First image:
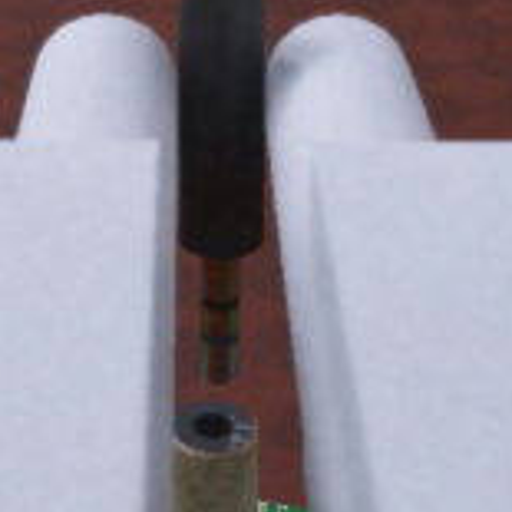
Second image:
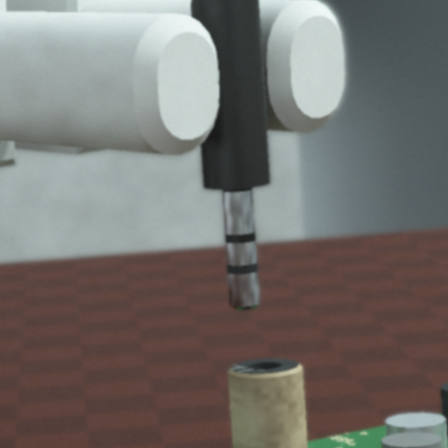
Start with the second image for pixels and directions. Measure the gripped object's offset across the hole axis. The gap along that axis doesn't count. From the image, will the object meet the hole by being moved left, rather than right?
No
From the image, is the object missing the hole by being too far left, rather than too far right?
Yes
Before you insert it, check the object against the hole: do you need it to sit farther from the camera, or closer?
Closer
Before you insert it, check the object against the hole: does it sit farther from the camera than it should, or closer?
Farther
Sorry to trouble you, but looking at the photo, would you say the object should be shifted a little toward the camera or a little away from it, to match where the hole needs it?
toward
